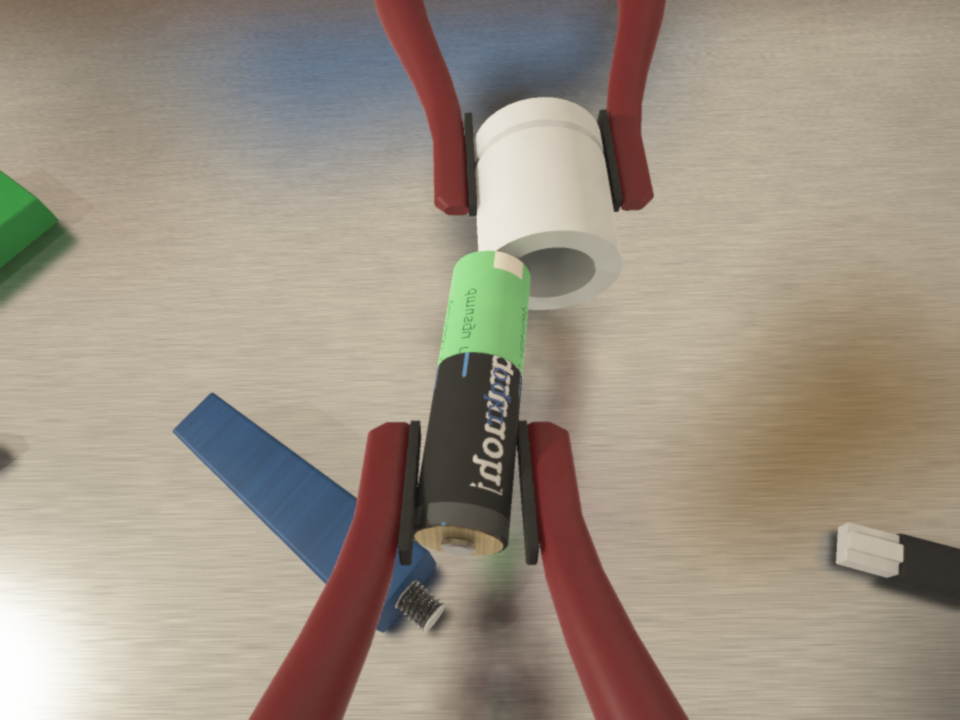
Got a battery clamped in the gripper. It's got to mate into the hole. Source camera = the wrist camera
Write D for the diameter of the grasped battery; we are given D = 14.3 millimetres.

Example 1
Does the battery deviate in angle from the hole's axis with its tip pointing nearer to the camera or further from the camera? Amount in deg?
Further, 7.4°
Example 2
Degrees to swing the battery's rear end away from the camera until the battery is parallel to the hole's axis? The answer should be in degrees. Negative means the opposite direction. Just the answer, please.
7.4
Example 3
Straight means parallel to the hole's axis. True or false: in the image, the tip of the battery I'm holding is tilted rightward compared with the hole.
True
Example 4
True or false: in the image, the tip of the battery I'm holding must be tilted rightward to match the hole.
False
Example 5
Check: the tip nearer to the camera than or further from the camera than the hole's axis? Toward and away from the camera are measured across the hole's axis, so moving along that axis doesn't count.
Nearer
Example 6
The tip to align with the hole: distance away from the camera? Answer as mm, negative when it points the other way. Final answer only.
3.6
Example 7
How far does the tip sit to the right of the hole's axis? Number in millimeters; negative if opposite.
-10.9
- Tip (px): [492, 275]
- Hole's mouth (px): [550, 274]
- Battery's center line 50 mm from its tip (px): [458, 542]
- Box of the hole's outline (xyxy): [506, 247, 595, 297]
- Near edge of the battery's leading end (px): [488, 248]
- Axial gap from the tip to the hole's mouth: 1.4 mm
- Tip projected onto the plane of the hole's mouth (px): [491, 269]
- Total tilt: 10.9°
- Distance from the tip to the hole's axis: 11.5 mm
